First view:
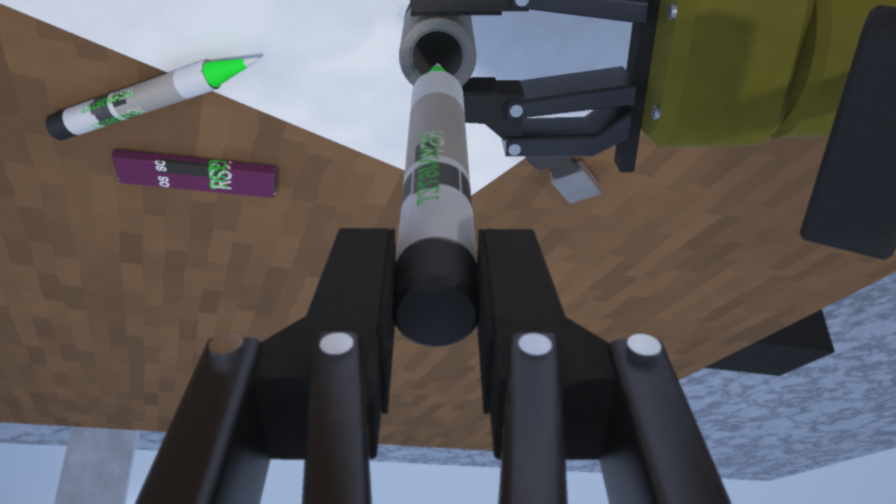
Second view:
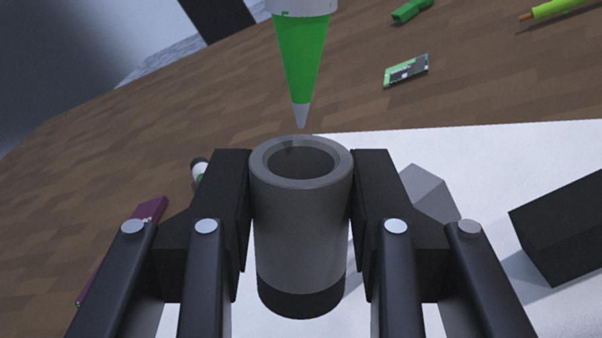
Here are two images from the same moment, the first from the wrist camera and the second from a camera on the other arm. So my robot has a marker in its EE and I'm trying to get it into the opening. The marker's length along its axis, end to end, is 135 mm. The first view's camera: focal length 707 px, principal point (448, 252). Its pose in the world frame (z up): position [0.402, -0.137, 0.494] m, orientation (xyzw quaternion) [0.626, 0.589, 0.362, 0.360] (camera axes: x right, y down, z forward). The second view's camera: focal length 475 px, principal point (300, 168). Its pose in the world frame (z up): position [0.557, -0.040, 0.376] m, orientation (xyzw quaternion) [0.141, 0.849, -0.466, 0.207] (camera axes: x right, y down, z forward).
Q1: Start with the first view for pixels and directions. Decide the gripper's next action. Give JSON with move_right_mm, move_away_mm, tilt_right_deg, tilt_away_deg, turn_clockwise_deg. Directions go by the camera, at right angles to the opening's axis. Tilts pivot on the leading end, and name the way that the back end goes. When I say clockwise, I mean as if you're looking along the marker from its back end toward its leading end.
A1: {"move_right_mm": 0.0, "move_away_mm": 0.0, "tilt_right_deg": 0, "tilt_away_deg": 0, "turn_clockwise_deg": 0}
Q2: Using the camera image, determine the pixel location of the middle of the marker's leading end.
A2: (437, 65)
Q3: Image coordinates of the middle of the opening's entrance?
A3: (437, 57)
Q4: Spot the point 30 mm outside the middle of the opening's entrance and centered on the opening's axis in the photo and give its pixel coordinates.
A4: (437, 87)
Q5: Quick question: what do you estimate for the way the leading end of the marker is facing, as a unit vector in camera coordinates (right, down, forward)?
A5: [-0.01, -0.54, 0.84]
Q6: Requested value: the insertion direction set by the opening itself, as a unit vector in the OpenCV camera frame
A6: [-0.01, -0.54, 0.84]
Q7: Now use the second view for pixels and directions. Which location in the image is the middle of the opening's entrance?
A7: (301, 158)
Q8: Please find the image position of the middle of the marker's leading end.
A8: (301, 127)
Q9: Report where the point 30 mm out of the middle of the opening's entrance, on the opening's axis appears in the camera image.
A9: (301, 41)
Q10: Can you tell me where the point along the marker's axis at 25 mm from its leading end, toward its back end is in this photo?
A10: (301, 23)
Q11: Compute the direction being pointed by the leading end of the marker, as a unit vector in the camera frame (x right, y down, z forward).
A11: [0.00, 0.85, 0.53]
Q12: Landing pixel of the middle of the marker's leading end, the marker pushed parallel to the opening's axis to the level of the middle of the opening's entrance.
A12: (301, 158)
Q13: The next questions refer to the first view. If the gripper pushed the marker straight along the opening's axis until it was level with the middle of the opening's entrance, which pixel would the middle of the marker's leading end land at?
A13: (437, 57)
